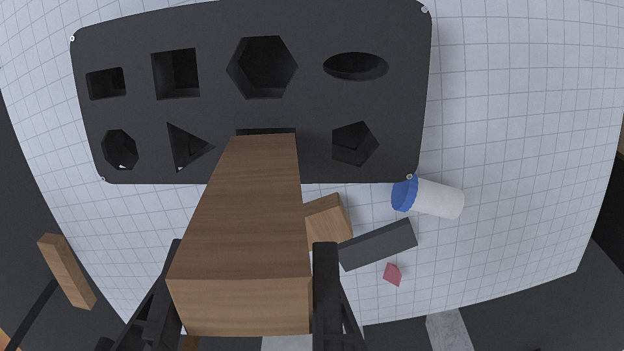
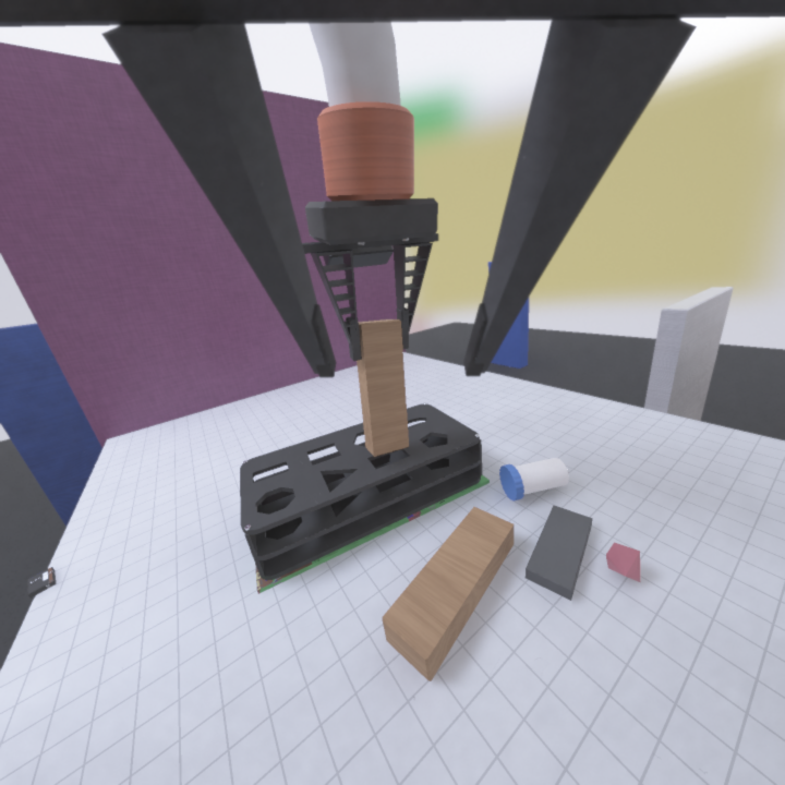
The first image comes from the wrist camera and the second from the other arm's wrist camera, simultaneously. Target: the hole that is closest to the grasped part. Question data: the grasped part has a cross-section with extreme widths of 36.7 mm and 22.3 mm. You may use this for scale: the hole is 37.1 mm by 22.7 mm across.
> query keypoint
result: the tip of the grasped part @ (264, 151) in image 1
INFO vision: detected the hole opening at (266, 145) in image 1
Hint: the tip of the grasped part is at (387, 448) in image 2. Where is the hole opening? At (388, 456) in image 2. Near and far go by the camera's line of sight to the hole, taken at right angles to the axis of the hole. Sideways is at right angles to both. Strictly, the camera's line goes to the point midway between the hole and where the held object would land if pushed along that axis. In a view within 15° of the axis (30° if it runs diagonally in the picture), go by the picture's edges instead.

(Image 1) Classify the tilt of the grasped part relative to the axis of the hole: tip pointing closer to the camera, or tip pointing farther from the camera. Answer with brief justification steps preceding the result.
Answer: Tip at (264, 151)
50 mm back along its center line: (258, 189)
If it were straight, that would be at (249, 196)
The difference has a component of 8.7 px closer to the camera
At about 1.87 px/mm, that's 8.7 / 1.87 = 4.7 mm
Its back end leans asin(4.7 / 50) = 5° that way, so its tip points farther from the camera
So: Farther

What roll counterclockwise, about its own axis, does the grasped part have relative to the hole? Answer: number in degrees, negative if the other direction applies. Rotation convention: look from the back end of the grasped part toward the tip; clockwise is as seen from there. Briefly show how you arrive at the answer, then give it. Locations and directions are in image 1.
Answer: Across its tip, its midline runs from (235, 153) to (293, 150)
Matched to the hole, that would run from (235, 153) to (293, 150)
So it's rolled about 0°
So: 0
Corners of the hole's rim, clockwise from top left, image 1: (235, 129), (295, 127), (296, 161), (239, 162)
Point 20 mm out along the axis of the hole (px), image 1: (261, 159)
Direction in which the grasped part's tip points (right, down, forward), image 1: [-0.08, -0.41, 0.91]
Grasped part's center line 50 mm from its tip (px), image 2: (383, 399)
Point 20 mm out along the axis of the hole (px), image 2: (386, 439)
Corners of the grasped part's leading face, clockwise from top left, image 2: (367, 448), (398, 440), (407, 447), (374, 456)
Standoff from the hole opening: 10.2 mm
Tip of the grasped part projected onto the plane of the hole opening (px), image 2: (388, 456)
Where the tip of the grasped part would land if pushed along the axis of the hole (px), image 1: (266, 145)
